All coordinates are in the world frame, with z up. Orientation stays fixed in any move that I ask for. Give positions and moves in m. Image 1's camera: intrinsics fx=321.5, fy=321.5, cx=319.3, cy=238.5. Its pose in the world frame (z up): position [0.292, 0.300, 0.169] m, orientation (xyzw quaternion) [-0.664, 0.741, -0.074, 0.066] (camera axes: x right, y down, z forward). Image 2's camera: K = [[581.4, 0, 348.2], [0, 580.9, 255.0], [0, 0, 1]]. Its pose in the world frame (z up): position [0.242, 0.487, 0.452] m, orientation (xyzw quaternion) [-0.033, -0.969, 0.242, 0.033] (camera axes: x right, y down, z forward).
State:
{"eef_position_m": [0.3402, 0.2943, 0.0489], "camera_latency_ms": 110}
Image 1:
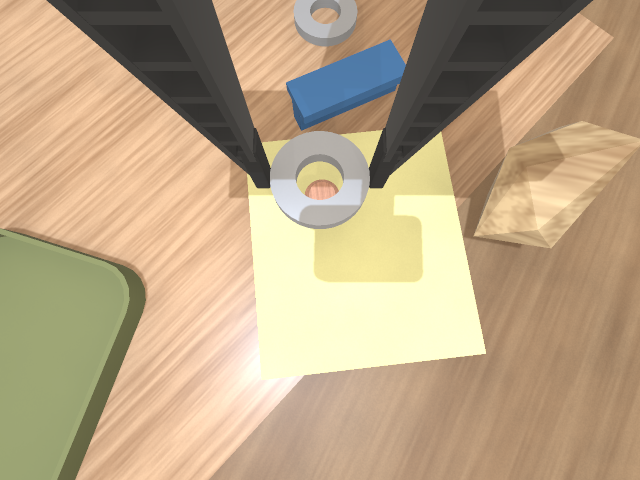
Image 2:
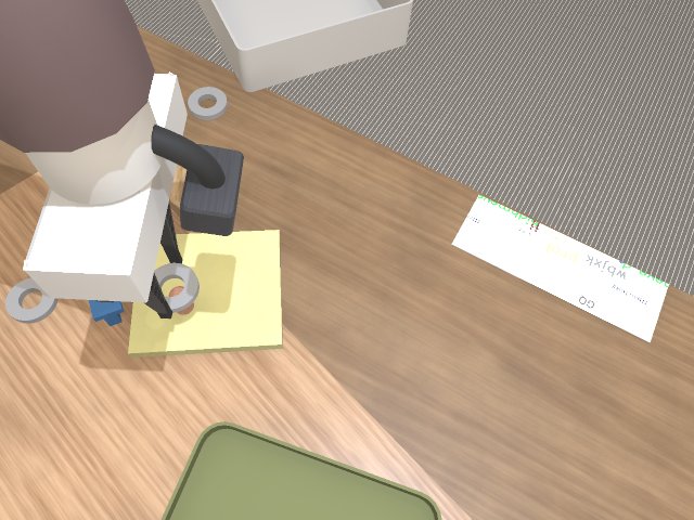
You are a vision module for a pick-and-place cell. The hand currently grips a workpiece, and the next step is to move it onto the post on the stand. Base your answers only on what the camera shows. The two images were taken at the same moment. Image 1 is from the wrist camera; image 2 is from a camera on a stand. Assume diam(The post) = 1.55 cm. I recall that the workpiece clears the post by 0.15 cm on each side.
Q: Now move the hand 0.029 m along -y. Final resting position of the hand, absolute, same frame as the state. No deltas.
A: [0.3402, 0.2653, 0.0489]
